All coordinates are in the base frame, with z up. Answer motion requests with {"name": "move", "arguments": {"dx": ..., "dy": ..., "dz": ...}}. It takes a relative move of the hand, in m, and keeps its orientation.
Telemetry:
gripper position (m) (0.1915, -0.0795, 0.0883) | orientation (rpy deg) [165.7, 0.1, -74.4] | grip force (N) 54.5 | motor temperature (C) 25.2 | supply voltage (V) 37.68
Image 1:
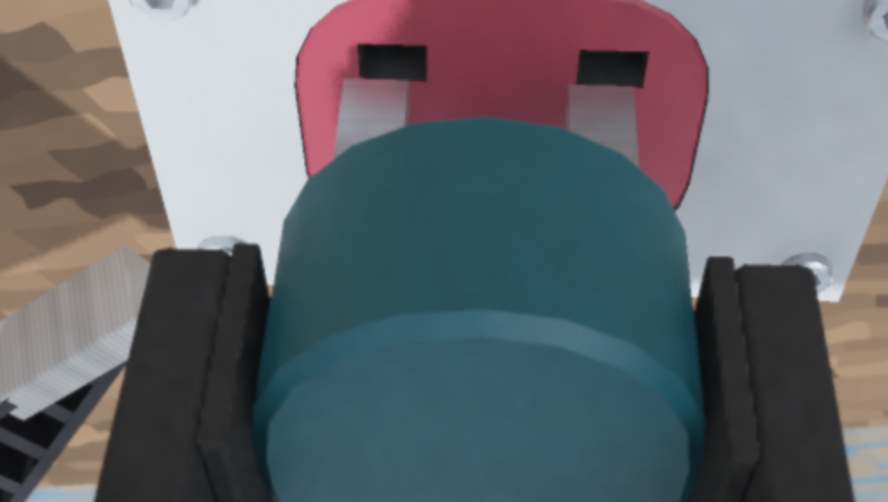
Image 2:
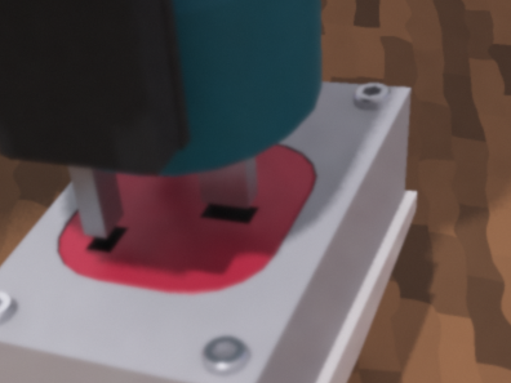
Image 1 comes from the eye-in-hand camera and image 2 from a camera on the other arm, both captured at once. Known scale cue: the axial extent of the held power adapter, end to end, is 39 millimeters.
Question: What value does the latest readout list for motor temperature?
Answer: 25.2 C
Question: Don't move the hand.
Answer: {"name": "move", "arguments": {"dx": 0.0000, "dy": 0.0000, "dz": 0.0000}}
